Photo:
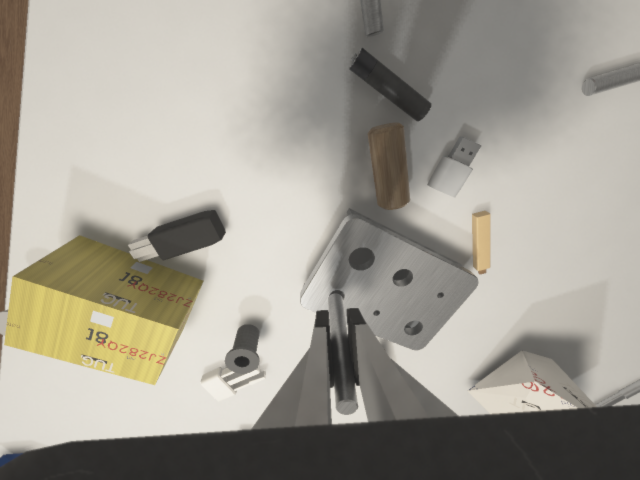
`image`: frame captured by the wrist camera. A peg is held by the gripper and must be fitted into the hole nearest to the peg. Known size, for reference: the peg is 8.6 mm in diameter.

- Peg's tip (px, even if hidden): [335, 299]
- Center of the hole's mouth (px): [336, 296]
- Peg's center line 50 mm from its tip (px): [343, 370]
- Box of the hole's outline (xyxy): [329, 290, 344, 302]
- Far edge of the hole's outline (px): [338, 302]
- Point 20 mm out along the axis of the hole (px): [341, 318]
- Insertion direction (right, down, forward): [-0.06, -0.43, 0.90]
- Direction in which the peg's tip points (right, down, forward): [-0.02, -0.44, 0.90]
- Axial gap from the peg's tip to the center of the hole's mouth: 7 mm
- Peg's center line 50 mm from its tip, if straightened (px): [347, 369]
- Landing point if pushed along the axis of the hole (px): [333, 292]

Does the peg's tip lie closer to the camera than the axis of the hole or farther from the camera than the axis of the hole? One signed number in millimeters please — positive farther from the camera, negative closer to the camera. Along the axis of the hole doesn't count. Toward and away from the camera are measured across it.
-4

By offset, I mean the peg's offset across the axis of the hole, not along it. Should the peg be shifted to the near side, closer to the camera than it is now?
No

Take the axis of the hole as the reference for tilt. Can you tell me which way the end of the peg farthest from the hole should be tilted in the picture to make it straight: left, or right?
Right
